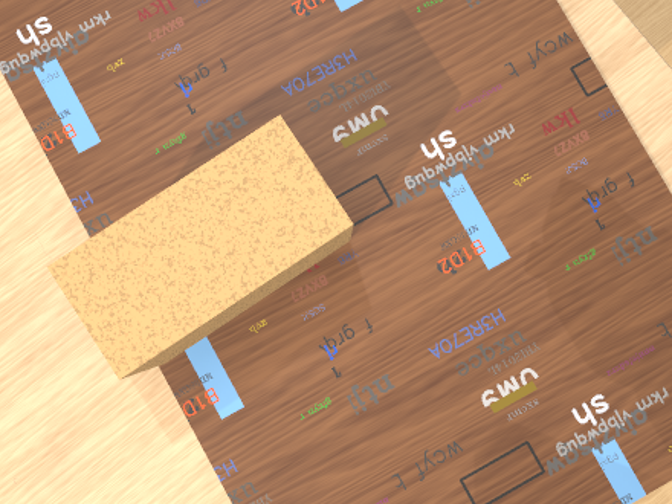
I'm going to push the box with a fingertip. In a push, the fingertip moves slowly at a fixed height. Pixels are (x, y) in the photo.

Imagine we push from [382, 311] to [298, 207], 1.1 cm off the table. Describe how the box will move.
It slides, and turns counterclockwise by about 35° (seen from above).
